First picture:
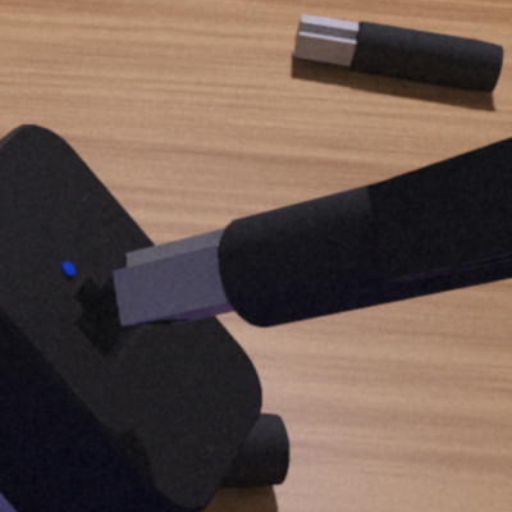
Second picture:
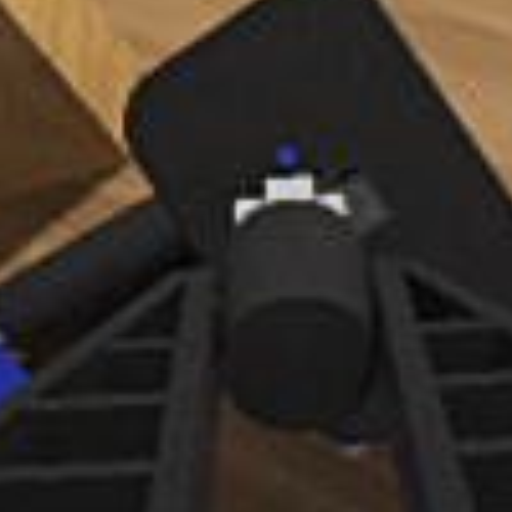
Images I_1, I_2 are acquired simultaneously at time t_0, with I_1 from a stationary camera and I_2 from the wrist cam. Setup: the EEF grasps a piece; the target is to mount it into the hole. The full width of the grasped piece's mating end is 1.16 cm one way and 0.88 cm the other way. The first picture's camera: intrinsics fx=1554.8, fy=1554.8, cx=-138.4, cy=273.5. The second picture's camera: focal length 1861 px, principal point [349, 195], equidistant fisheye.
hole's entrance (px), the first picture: [110, 320]
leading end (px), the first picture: [143, 298]
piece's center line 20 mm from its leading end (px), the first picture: [289, 264]
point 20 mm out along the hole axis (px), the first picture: [225, 248]
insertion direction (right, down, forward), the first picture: [-0.57, 0.45, 0.69]
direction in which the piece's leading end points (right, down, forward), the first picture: [-0.69, 0.20, 0.69]
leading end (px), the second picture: [291, 226]
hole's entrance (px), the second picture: [328, 218]
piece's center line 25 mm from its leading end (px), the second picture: [294, 283]
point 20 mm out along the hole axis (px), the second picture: [315, 211]
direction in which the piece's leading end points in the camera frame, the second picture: [-0.04, -0.20, 0.98]
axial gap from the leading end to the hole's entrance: 8.8 mm
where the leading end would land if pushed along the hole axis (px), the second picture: [297, 229]
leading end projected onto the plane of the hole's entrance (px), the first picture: [94, 328]
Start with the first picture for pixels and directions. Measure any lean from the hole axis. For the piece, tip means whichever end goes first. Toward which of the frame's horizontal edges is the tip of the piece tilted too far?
Toward the top edge
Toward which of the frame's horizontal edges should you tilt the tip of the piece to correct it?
Toward the bottom edge
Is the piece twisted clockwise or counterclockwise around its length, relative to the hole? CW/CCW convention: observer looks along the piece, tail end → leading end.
clockwise
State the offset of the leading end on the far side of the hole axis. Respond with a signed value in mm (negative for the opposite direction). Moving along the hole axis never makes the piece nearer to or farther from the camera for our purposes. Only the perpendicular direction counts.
-3.7
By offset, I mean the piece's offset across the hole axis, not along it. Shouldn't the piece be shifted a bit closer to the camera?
No
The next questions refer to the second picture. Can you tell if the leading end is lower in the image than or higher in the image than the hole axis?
lower
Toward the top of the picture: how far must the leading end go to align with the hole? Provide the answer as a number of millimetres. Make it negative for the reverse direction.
+1.2
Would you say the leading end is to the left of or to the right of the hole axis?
left
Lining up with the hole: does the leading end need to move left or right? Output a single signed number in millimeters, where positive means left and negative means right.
-3.5
